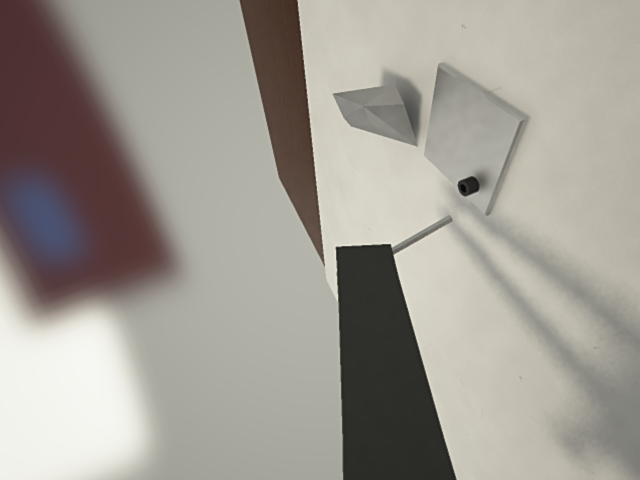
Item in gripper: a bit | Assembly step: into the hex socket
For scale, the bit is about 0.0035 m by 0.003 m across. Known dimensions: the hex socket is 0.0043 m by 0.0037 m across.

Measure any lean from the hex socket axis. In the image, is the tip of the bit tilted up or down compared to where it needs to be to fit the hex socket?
up
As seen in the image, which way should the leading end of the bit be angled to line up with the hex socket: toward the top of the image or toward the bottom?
bottom
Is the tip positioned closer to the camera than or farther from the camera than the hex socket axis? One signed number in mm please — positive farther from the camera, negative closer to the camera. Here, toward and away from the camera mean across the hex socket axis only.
5.2
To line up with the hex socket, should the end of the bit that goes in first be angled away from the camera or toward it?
away
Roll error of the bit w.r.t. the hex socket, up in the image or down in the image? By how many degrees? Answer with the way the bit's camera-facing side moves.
Hard to tell from this view: probably between 22 degrees up and 26 degrees down. A closer look or another angle would help.
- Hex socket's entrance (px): [463, 188]
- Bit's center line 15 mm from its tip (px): [420, 235]
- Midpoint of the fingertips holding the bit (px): [362, 262]
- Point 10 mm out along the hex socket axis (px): [442, 196]
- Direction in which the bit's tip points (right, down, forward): [0.86, -0.50, -0.06]
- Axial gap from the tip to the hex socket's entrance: 7.5 mm
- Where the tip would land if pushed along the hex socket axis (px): [465, 211]
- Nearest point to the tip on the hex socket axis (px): [448, 194]
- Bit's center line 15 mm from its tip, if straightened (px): [420, 230]
